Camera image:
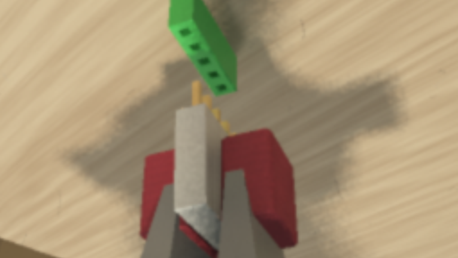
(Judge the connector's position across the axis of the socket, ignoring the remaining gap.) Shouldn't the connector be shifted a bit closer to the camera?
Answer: Yes
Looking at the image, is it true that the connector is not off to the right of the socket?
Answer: No
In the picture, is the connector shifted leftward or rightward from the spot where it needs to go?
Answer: It's shifted rightward.
